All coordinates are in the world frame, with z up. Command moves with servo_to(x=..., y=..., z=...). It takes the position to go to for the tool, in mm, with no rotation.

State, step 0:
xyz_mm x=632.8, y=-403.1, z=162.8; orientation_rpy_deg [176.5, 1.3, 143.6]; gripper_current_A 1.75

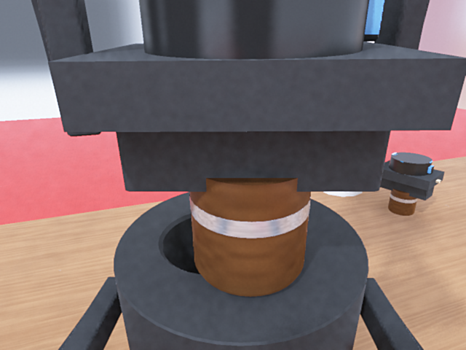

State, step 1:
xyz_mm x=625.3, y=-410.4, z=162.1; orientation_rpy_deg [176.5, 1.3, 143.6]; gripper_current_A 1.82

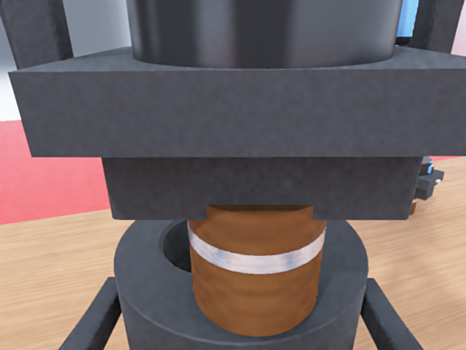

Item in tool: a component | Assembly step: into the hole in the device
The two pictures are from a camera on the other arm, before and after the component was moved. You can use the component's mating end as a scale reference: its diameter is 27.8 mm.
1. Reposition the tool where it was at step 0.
servo_to(x=632.8, y=-403.1, z=162.8)
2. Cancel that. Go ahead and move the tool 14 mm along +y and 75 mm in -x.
servo_to(x=550.3, y=-396.4, z=162.1)
